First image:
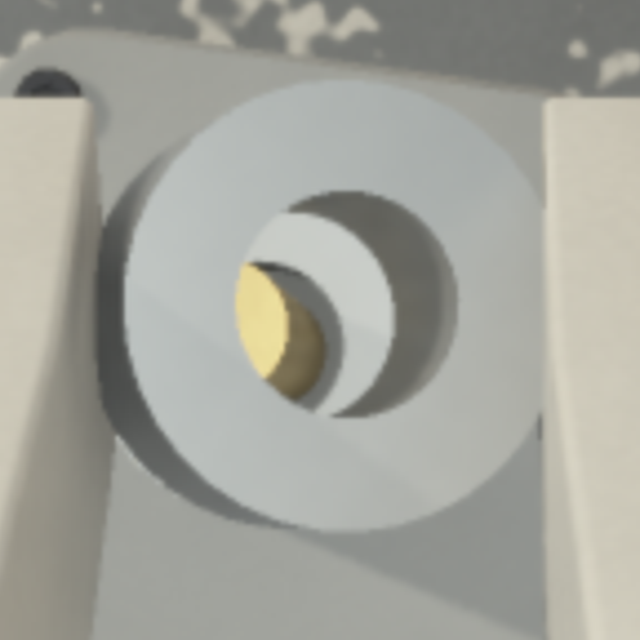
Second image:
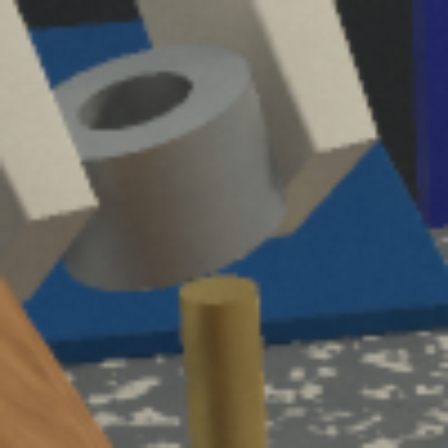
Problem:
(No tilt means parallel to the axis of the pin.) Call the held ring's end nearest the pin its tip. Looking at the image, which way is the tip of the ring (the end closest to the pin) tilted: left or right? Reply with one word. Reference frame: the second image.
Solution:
right

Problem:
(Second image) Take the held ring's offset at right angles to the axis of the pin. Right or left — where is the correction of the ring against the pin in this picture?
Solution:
Right

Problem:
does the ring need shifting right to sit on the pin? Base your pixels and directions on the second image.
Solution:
yes

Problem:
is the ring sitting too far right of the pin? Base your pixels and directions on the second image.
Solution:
no

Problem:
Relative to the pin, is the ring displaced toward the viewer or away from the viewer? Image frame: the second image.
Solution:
Toward the viewer

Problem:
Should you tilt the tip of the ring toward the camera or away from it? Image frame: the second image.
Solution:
toward

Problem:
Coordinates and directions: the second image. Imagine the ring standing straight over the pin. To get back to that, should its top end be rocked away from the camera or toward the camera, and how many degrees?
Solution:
Away from the camera, 8 degrees.

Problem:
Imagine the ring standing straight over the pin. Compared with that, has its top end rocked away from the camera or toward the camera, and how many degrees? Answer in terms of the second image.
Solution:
Toward the camera, 8 degrees.
